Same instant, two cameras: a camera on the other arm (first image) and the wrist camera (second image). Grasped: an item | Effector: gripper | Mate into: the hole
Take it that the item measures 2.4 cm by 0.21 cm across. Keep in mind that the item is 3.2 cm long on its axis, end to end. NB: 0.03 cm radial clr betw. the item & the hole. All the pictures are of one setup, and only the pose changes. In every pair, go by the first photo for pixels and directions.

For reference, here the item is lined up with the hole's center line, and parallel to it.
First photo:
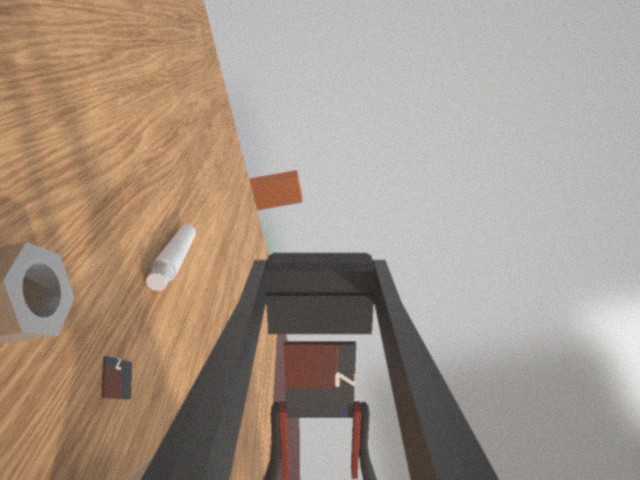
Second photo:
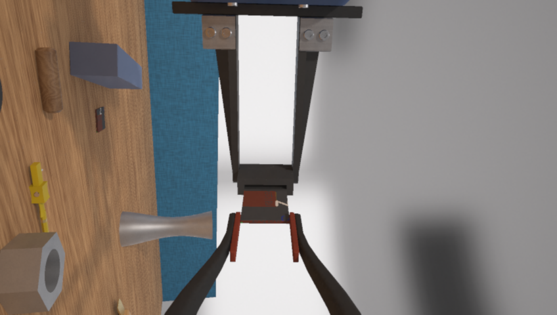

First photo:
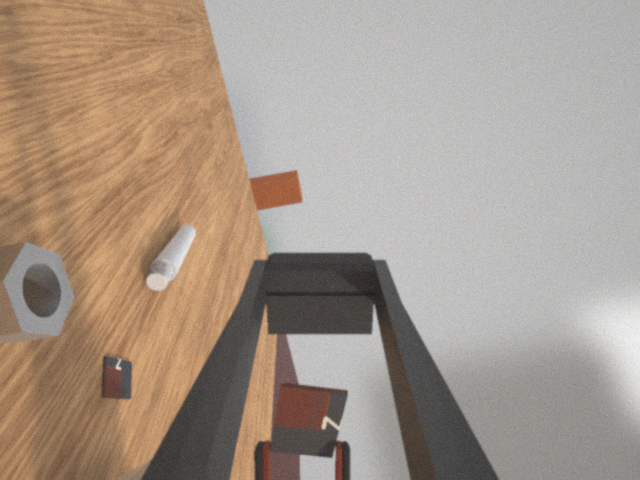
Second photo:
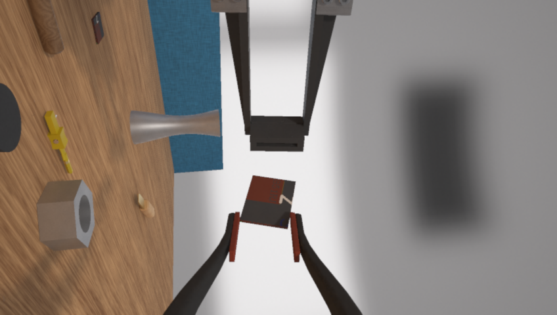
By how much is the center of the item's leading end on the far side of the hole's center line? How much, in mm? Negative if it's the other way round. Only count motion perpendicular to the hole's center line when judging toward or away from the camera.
1.6
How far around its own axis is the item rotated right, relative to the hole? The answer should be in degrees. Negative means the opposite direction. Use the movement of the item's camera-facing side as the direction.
1
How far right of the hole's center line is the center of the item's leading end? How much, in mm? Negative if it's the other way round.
-1.8
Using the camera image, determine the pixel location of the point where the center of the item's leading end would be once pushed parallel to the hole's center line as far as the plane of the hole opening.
(314, 321)

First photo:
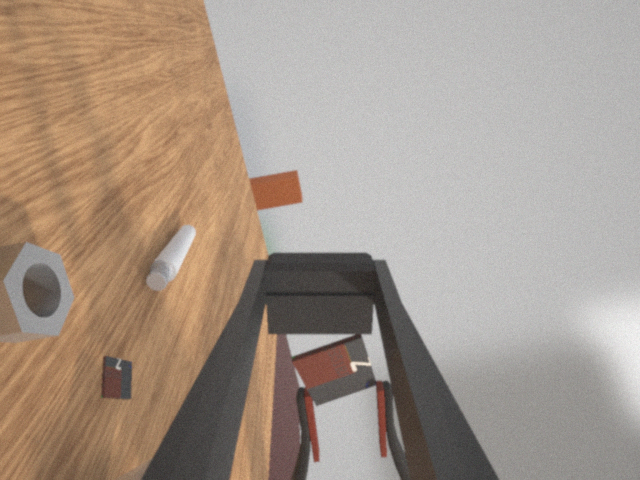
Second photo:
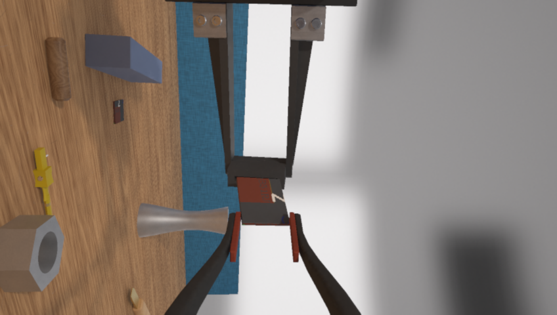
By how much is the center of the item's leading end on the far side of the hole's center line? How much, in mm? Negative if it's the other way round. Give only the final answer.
-3.2
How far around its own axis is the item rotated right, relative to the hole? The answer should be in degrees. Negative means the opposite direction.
11
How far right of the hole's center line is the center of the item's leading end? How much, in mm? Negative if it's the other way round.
2.1
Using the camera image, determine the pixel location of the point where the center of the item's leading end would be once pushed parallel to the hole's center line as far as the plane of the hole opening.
(326, 330)
